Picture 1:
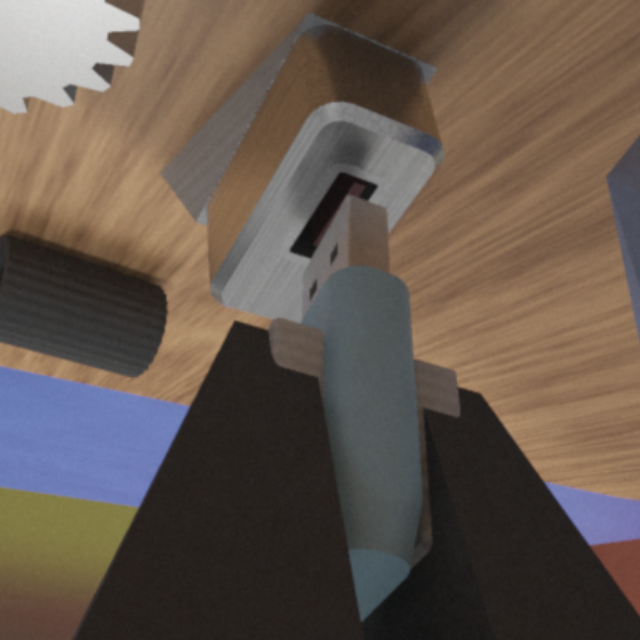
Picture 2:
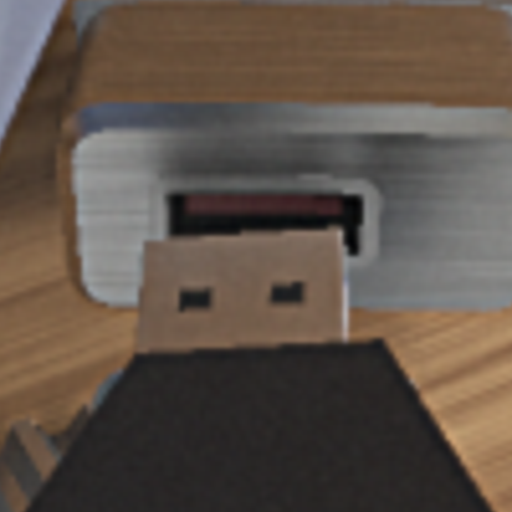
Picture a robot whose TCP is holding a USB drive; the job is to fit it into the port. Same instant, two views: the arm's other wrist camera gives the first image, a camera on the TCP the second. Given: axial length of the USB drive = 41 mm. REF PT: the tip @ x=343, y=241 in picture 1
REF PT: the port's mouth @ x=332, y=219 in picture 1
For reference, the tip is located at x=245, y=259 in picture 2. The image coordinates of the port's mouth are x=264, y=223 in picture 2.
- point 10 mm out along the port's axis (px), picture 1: x=342, y=285
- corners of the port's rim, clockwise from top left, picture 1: x=340, y=170, x=379, y=184, x=325, y=263, x=287, y=251
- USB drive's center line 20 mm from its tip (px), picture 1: x=344, y=386
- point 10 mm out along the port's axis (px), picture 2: x=259, y=320
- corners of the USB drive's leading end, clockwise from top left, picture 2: x=142, y=238, x=342, y=225, x=346, y=280, x=152, y=292
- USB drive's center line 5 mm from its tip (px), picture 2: x=244, y=316
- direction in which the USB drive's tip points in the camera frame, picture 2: [0.00, -0.79, 0.62]
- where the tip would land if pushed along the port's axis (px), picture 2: x=248, y=218
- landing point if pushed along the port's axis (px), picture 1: x=339, y=213

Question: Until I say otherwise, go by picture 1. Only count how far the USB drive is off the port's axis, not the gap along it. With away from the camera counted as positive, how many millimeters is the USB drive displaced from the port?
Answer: -0.6 mm

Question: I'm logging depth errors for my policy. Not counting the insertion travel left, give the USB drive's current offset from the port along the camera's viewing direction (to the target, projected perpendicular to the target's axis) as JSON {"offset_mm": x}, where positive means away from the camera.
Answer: {"offset_mm": -0.6}

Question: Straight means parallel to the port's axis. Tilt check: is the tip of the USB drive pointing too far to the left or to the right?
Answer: right

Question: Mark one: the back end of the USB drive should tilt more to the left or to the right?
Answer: right

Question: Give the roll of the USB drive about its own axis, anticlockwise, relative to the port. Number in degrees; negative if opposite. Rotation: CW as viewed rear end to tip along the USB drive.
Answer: 4

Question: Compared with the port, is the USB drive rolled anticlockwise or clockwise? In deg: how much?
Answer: anticlockwise, 4°

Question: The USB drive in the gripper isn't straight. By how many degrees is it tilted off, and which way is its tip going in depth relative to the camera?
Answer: 3°, tip away from the camera

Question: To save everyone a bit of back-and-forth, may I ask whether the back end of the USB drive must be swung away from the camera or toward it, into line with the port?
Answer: Away

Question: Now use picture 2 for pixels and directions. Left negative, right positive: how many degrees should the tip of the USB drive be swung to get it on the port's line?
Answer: 2°

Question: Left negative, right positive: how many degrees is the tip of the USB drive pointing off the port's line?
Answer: -2°

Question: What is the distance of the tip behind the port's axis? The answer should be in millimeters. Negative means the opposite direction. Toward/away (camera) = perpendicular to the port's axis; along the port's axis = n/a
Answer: -0.3
